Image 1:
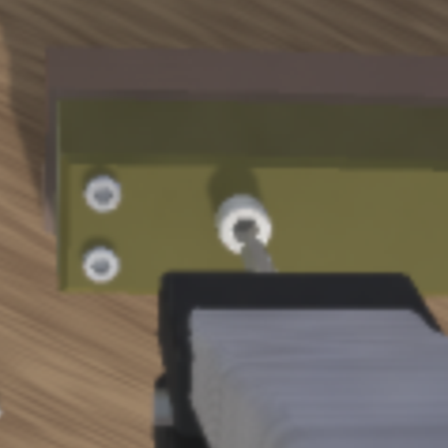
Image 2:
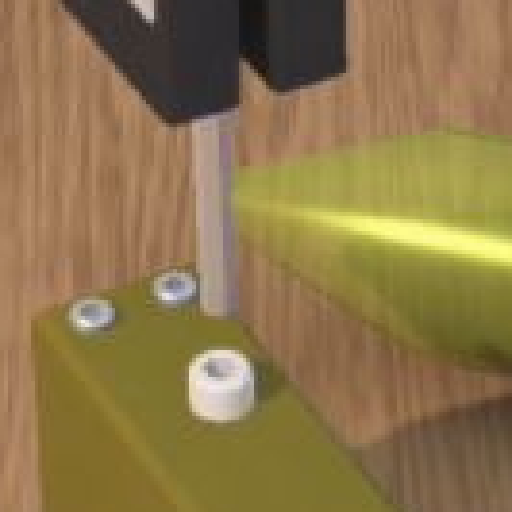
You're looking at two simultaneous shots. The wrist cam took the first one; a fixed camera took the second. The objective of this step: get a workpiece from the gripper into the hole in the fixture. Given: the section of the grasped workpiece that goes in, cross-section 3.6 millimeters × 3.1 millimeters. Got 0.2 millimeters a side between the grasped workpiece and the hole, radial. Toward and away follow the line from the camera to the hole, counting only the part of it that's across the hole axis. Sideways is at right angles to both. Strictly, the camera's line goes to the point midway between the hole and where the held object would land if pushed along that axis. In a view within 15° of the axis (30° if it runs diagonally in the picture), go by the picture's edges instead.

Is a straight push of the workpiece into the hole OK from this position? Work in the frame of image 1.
Yes. It's lined up and straight, so push it straight in.
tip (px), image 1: [253, 250]
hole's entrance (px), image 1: [245, 230]
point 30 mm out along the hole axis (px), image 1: [278, 316]
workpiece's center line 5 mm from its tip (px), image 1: [258, 264]
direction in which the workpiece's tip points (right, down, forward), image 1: [0.00, -0.34, 0.94]
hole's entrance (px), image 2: [220, 367]
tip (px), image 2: [218, 307]
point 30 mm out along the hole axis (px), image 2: [211, 135]
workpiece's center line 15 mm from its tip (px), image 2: [213, 192]
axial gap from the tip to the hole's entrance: 7.9 mm
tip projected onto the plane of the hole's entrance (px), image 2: [220, 367]
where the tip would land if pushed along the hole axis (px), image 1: [245, 230]
